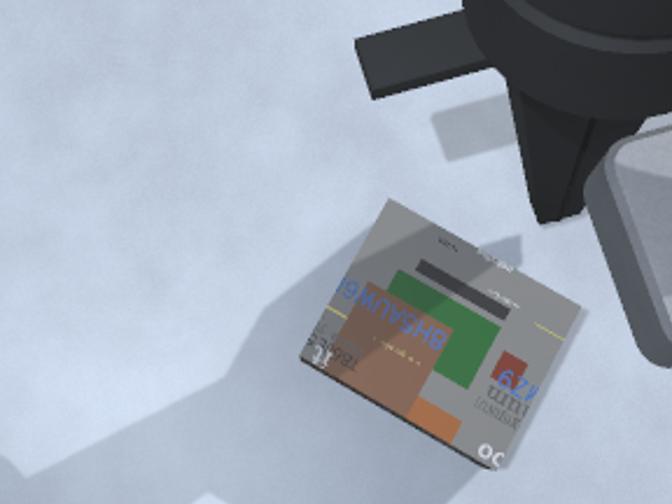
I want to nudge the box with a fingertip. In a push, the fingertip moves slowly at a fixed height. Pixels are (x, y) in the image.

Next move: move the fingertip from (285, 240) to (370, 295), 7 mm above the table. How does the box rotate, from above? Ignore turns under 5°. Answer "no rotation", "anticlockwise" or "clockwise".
no rotation
